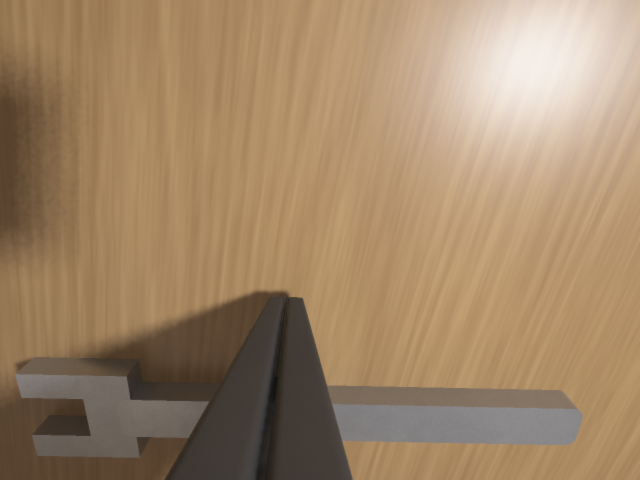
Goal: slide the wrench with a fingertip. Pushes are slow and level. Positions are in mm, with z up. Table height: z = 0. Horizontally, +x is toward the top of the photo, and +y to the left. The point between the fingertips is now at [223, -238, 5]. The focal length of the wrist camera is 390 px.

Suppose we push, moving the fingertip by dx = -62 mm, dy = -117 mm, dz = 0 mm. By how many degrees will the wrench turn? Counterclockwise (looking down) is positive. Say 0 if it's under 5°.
-11
